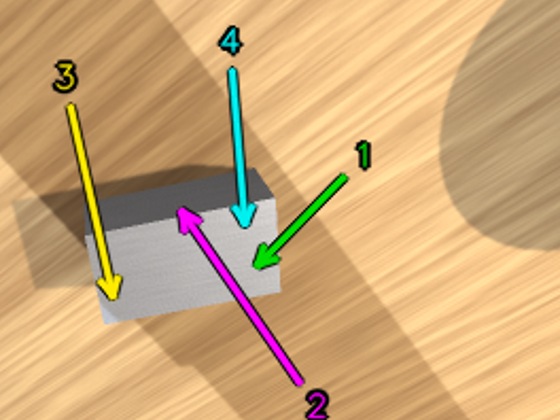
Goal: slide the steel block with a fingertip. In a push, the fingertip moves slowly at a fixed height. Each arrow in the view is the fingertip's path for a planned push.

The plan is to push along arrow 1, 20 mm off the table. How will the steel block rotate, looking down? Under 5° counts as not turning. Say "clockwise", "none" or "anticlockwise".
clockwise
